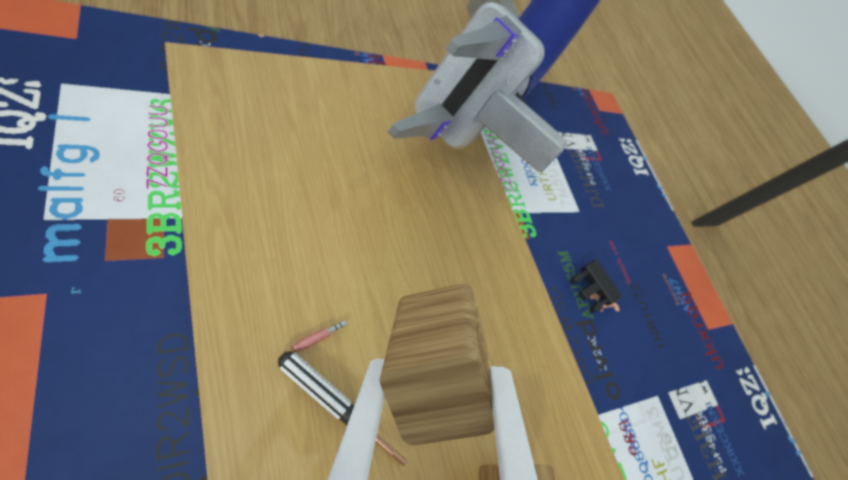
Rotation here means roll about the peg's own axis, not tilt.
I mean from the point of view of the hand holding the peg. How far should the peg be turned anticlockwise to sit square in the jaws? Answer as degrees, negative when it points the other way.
-17.4
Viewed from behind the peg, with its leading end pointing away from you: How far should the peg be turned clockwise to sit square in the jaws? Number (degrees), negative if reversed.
17.4
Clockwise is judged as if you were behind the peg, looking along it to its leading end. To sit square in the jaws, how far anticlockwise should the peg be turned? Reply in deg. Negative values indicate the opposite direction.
-17.4
